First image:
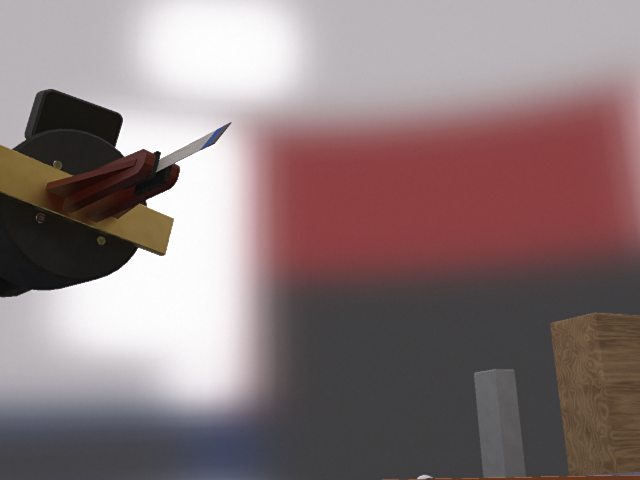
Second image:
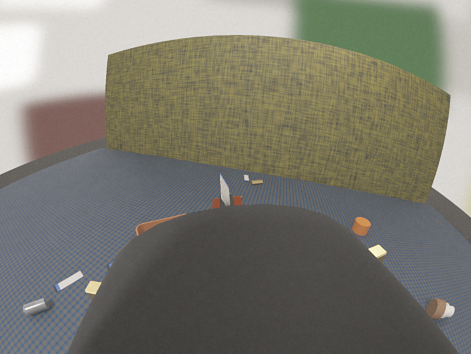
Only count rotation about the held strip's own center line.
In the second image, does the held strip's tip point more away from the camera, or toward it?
away
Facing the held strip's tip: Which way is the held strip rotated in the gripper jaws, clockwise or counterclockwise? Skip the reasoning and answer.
clockwise
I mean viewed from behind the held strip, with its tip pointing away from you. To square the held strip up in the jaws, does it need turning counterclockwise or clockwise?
clockwise
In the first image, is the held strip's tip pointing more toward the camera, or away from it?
toward
